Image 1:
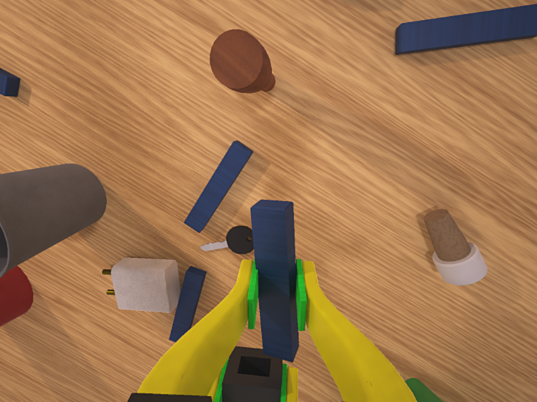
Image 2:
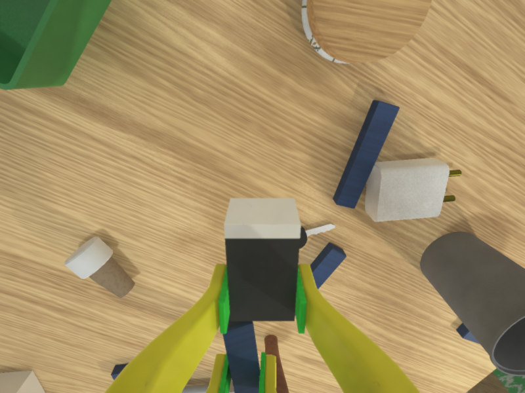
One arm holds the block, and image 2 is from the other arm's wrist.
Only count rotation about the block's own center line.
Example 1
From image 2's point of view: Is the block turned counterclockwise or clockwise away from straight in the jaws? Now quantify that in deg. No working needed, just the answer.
20° counterclockwise
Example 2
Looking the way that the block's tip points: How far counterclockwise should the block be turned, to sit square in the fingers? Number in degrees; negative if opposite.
20
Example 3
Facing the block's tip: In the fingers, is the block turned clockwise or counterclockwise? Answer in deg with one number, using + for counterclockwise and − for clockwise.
20
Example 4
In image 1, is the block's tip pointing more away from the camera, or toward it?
away
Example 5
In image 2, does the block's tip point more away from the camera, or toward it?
toward
